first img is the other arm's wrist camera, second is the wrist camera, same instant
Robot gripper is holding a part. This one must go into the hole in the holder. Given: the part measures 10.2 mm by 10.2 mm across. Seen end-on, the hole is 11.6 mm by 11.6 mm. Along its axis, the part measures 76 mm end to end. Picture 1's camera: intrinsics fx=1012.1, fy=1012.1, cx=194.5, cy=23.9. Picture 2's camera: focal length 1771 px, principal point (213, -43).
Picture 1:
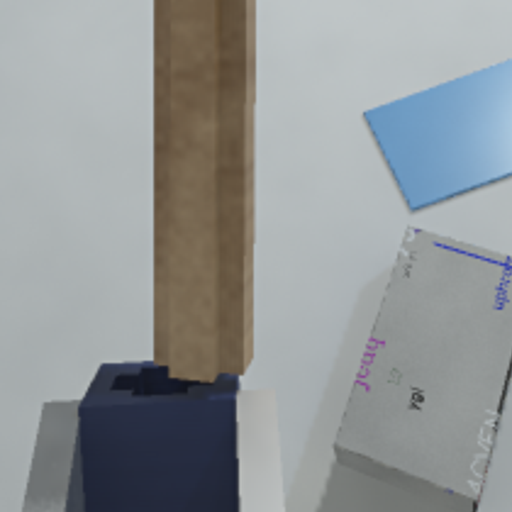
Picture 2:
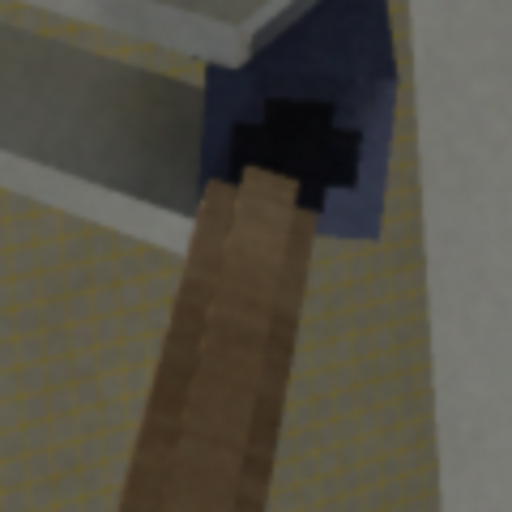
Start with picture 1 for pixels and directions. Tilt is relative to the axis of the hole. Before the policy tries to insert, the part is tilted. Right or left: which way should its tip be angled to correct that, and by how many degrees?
Right, 4 degrees

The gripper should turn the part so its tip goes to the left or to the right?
So the tip goes to the right.

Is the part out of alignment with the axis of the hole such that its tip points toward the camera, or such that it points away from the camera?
away

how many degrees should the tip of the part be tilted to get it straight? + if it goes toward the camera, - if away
+8°

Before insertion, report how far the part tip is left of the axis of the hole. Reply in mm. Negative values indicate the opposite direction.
-4.7

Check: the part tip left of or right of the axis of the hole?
right

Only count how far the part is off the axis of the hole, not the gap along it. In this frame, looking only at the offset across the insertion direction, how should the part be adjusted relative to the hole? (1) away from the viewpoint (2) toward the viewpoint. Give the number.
1

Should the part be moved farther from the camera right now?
Yes

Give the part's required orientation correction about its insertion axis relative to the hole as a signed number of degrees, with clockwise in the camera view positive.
-13°

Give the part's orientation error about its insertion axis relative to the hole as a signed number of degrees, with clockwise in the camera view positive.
13°

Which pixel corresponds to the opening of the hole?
(163, 379)

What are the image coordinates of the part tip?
(203, 361)

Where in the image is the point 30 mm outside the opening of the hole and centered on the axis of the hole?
(144, 117)

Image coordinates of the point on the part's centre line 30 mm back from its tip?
(205, 93)

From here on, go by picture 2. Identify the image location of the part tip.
(256, 216)

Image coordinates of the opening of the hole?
(295, 156)

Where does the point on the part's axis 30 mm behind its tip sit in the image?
(200, 462)

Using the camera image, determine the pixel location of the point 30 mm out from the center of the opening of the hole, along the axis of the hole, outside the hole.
(301, 368)

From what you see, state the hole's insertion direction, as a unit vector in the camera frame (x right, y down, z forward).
[0.03, -0.43, 0.90]

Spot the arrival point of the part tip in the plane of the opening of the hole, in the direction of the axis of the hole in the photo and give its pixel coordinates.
(256, 200)

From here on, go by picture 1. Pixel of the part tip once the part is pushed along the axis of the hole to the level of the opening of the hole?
(205, 385)

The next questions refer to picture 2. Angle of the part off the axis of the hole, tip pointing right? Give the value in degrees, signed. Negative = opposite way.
+8

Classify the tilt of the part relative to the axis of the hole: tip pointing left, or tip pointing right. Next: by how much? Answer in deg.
right, 8°

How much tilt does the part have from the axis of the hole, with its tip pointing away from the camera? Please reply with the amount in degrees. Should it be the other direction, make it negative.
-4

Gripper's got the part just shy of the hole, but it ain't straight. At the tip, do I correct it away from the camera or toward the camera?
Away
